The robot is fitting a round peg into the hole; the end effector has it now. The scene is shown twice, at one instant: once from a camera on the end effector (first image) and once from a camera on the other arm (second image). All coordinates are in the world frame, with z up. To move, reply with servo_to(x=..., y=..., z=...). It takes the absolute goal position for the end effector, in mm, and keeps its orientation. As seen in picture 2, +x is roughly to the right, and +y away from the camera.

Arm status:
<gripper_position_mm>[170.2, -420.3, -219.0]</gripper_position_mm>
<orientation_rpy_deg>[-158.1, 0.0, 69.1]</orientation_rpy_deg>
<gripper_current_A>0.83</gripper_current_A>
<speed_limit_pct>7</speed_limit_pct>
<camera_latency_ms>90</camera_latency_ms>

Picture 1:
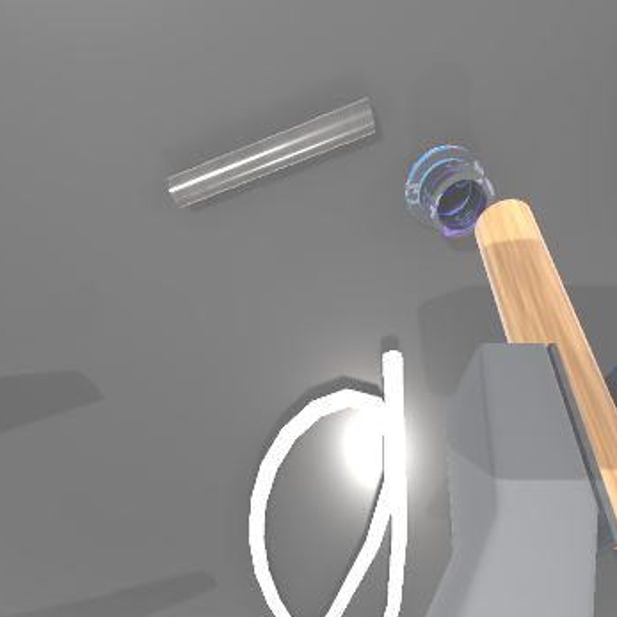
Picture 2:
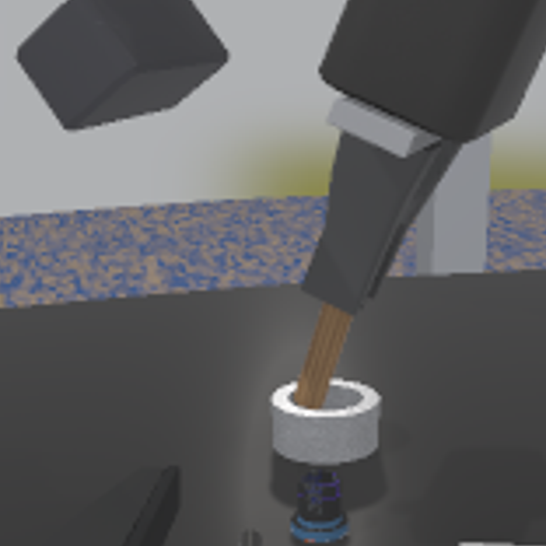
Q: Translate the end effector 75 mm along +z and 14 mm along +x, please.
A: servo_to(x=184.2, y=-420.3, z=-144.0)
